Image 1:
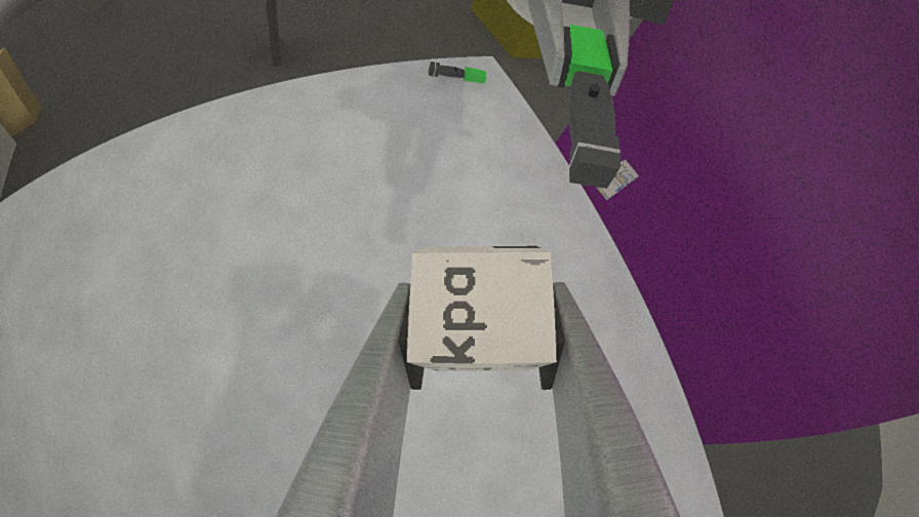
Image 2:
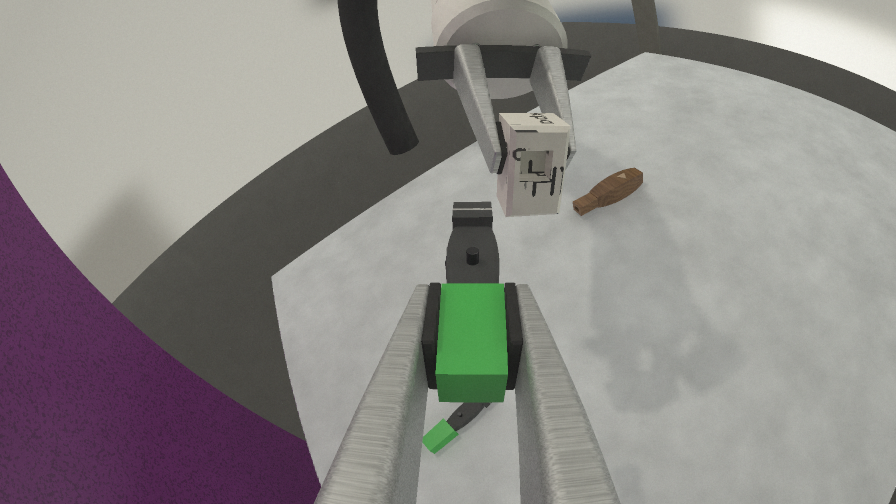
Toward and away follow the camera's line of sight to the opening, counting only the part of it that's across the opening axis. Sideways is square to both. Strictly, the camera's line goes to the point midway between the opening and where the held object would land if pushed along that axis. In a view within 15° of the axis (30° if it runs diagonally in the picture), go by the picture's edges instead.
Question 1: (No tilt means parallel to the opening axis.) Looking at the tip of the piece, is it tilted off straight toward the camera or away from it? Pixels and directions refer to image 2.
Away

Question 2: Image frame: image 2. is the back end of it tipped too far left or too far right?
left

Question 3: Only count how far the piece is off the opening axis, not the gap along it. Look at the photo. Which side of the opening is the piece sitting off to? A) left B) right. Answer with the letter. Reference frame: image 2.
A

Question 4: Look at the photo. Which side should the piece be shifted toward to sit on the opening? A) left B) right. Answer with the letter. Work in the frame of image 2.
B
